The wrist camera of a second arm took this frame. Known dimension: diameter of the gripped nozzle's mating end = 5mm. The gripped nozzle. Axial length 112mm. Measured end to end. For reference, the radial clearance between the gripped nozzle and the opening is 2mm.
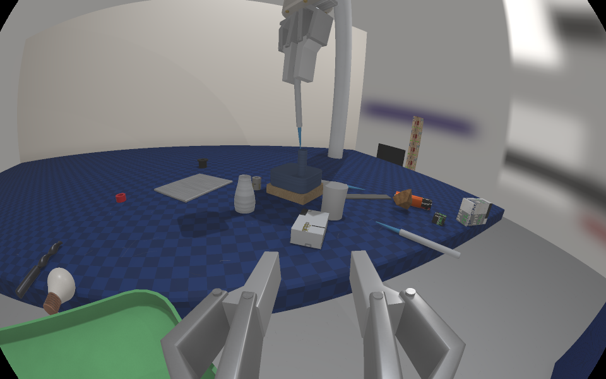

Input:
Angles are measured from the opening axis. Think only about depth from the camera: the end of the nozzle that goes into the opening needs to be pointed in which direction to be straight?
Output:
Toward the camera
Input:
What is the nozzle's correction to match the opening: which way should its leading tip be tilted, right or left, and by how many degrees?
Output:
Left, 4.7 degrees
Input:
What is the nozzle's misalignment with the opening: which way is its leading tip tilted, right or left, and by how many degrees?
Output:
Right, 4.7 degrees
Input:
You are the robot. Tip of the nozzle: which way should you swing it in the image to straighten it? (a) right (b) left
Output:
b
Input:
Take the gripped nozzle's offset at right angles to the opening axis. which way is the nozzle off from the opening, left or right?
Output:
left
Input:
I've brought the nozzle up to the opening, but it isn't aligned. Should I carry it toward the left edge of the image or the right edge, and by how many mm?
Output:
The right edge, 3.2 mm
